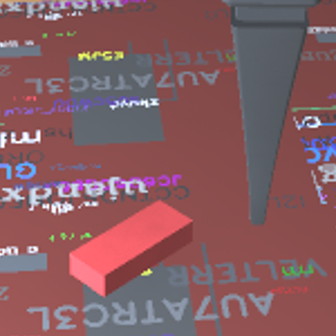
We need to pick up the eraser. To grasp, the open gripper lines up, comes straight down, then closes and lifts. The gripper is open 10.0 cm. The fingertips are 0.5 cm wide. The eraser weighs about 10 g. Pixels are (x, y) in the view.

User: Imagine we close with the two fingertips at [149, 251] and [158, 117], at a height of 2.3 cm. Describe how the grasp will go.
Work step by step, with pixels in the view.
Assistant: Way in: clear.
Between the pads: nothing. They close 1.2 cm short of it.
Answer: The fingers miss it, and close on air.
